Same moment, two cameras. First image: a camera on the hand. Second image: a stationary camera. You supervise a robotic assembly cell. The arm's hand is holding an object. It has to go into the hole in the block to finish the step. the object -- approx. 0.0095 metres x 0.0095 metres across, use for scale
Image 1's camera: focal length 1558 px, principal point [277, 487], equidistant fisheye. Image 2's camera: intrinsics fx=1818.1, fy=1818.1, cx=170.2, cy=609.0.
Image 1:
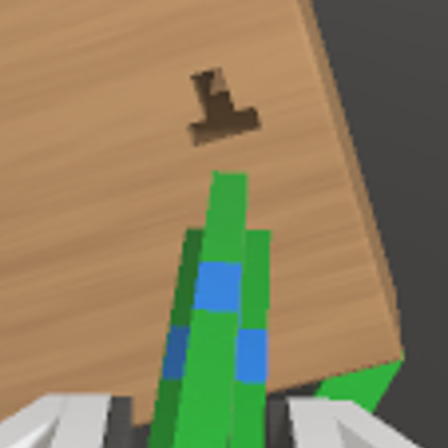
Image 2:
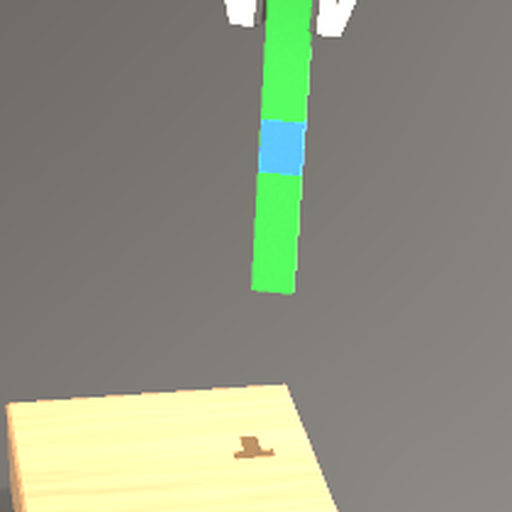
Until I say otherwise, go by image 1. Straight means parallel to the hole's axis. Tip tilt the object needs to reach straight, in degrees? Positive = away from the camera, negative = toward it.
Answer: -2°
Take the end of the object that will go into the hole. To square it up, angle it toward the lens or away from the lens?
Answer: Toward the lens
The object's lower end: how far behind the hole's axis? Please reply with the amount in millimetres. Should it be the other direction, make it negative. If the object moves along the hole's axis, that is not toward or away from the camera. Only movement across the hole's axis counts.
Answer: -2
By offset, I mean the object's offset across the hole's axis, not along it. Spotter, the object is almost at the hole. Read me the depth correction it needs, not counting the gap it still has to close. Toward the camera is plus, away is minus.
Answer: -2 mm
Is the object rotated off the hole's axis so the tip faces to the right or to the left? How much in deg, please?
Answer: 0°
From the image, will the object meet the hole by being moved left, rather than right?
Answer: Yes
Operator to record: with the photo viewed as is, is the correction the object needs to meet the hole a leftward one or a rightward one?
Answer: Leftward
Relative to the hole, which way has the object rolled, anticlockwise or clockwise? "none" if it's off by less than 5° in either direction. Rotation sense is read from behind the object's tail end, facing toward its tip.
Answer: Clockwise
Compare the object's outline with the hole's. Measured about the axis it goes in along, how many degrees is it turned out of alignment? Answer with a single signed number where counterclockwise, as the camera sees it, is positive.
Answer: -19 degrees
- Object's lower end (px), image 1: [229, 212]
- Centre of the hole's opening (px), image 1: [216, 104]
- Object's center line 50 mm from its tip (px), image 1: [208, 410]
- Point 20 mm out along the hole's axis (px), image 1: [207, 151]
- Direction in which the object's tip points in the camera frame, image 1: [0.01, -0.49, 0.87]
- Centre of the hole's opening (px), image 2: [251, 447]
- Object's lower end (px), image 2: [274, 283]
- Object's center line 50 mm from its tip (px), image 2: [288, 68]
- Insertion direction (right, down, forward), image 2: [-0.01, 0.81, 0.59]
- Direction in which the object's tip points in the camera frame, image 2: [-0.03, 0.83, 0.56]
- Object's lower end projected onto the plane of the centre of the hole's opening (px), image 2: [267, 446]
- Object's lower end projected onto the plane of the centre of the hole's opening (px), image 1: [244, 97]
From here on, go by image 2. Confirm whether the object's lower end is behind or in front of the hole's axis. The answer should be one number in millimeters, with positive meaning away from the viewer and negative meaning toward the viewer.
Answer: 1
